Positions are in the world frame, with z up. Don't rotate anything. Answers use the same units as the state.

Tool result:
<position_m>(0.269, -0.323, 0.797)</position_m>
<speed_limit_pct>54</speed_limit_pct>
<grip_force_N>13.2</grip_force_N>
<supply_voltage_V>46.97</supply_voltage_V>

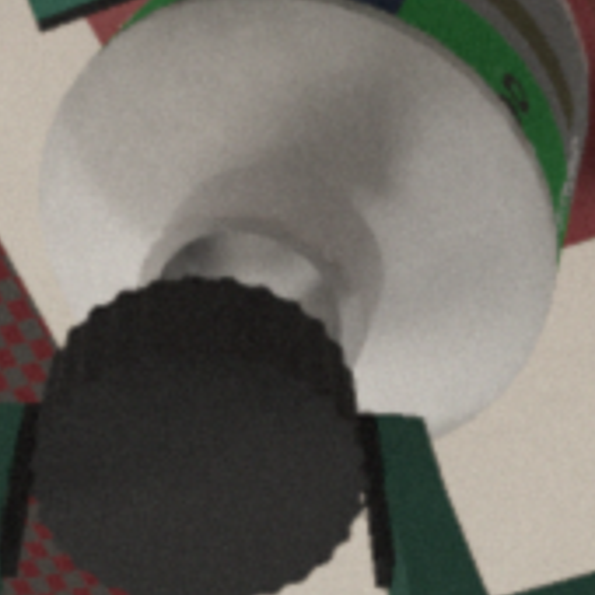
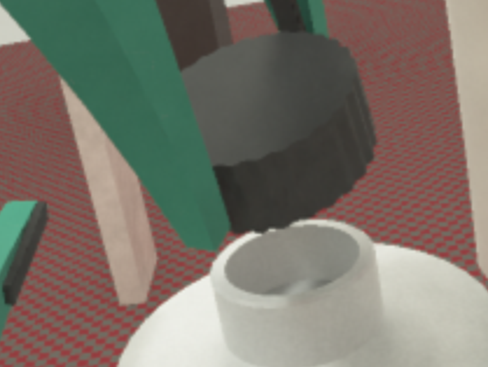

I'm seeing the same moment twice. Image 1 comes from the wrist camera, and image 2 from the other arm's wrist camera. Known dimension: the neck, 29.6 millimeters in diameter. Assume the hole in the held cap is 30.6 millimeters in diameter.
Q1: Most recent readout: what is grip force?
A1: 13.2 N
